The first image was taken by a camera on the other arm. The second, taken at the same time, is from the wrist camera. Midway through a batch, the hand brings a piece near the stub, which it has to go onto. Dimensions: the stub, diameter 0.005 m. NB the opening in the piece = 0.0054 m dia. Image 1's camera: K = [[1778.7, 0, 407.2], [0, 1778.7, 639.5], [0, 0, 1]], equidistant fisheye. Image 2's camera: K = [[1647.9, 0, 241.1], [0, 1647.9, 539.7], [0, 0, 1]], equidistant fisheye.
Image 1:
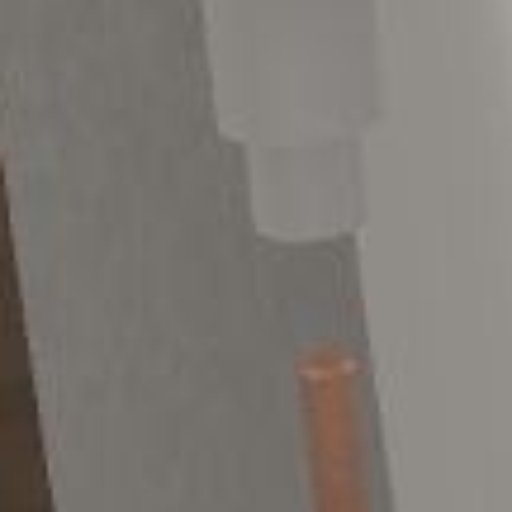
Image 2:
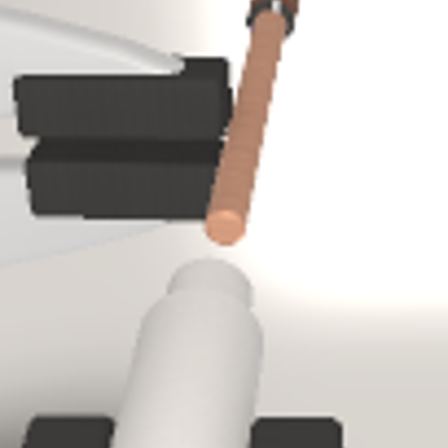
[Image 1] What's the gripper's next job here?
It's lined up and straight, so guide it straight on.
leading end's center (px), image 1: (310, 221)
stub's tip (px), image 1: (325, 359)
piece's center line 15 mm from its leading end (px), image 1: (293, 56)
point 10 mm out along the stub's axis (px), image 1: (314, 258)
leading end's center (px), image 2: (210, 292)
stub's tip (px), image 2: (224, 230)
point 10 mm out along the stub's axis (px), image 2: (214, 275)
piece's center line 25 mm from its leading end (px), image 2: (184, 427)
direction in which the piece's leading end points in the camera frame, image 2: [0.09, -0.67, 0.74]
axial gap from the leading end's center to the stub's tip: 13.5 mm
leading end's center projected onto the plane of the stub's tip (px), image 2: (224, 230)
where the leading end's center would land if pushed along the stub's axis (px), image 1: (325, 359)
